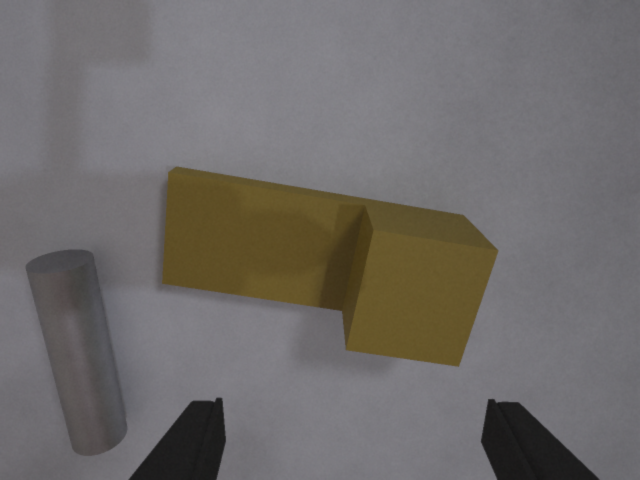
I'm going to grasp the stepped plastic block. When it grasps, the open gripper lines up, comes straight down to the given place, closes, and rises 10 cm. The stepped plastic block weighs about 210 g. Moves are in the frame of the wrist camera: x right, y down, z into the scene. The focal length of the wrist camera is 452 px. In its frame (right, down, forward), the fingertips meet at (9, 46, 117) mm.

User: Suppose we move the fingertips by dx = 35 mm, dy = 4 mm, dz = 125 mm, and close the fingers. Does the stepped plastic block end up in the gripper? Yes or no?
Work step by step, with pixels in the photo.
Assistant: Open fingertips: (338, 332) and (464, 333)
Their height above the table: 18 mm
Way in: clear.
The fingers overlap it by 31 mm from their tips.
They meet a corner or a slope.
That's too steep for friction to hold.
Answer: No

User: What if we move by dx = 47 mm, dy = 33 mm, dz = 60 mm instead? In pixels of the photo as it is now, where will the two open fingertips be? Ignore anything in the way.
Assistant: (378, 443) and (549, 444)

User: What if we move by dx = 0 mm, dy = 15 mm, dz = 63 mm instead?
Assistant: (258, 393) and (426, 394)

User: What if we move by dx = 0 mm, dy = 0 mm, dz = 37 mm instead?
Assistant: (247, 375) and (444, 376)

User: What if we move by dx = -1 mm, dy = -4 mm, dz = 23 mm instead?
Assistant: (238, 376) and (454, 377)

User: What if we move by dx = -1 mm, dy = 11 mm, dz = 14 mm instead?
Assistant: (230, 438) and (461, 438)

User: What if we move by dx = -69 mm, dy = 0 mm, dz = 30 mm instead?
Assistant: (33, 381) and (239, 382)

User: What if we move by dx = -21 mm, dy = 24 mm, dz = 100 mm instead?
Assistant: (224, 386) and (364, 386)
